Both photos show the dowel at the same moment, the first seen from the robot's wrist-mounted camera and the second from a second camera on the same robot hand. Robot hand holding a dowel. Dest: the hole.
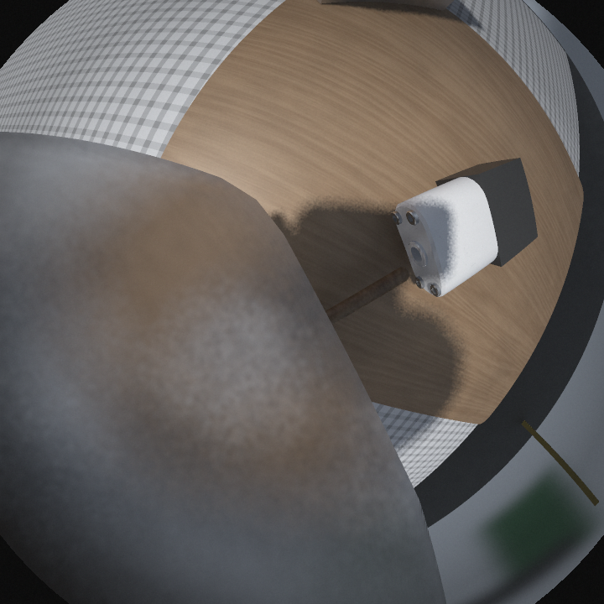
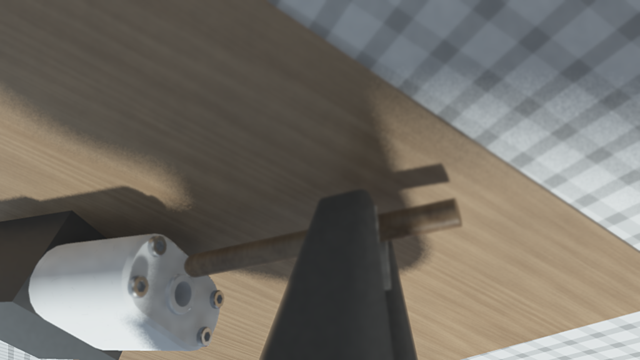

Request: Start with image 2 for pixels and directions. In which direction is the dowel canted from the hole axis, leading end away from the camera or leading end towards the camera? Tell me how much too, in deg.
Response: 1 deg away
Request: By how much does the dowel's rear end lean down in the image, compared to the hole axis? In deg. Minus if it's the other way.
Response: -6
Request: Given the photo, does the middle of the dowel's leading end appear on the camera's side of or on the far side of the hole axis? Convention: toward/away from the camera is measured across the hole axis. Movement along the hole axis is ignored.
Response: Camera's side
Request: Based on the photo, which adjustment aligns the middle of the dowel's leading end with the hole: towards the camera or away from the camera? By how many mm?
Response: 3.0 mm away
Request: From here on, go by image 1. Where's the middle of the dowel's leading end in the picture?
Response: x=407, y=271
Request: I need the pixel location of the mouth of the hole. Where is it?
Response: x=416, y=255
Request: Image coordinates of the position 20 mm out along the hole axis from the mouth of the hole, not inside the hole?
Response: x=374, y=278
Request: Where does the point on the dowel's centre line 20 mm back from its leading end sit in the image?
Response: x=367, y=295
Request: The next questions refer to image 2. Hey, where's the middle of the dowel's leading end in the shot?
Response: x=187, y=267
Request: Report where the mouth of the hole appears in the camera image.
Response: x=183, y=293
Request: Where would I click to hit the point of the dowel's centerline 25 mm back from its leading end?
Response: x=265, y=251
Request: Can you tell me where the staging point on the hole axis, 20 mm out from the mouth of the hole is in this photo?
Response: x=244, y=291
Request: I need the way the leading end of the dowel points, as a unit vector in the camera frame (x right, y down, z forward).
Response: [-0.90, 0.23, 0.38]
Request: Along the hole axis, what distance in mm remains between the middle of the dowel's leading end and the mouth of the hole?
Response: 3.9 mm
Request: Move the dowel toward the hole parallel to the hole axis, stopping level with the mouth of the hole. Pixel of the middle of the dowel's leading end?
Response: x=175, y=268
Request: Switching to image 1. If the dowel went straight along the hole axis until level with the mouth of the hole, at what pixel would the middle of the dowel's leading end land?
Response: x=415, y=266
